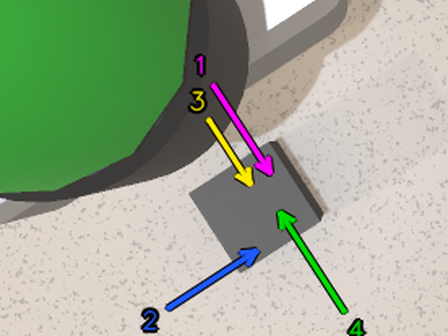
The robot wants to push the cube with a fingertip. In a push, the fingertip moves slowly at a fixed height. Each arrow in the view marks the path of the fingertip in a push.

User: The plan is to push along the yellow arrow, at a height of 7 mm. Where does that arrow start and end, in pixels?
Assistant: From (208, 119) to (249, 183)

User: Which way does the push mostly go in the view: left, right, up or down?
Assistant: down

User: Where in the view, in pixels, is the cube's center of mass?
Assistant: (259, 203)

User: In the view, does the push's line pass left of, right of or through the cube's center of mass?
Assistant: Through it

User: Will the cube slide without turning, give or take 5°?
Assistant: Yes.
